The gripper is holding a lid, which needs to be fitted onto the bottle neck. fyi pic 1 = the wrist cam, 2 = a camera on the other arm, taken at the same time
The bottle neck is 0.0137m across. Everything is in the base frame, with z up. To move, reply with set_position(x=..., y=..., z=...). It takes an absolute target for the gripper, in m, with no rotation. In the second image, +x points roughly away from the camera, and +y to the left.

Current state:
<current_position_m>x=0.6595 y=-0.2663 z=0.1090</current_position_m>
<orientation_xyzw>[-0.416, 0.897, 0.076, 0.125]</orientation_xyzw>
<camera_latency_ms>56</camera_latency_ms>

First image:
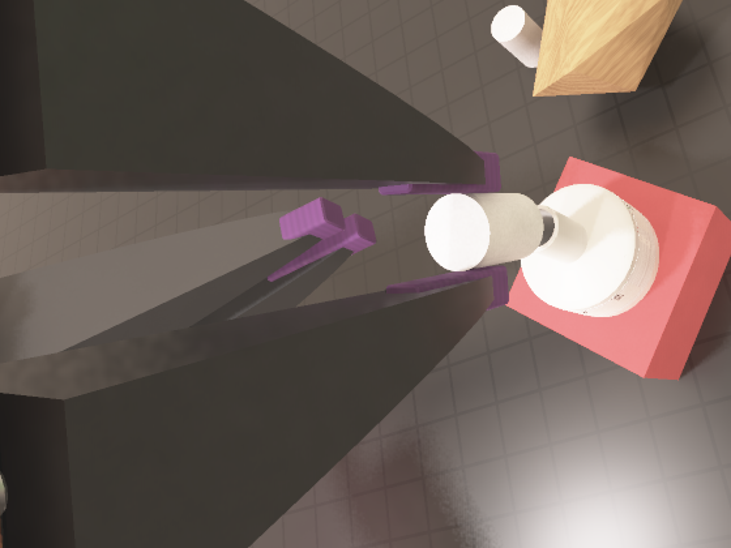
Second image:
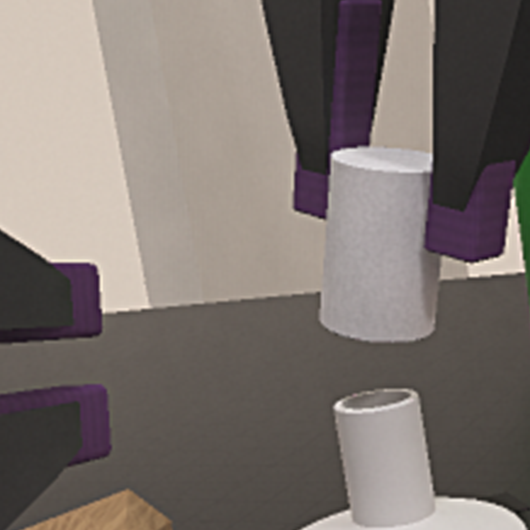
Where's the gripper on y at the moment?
-0.2663 m
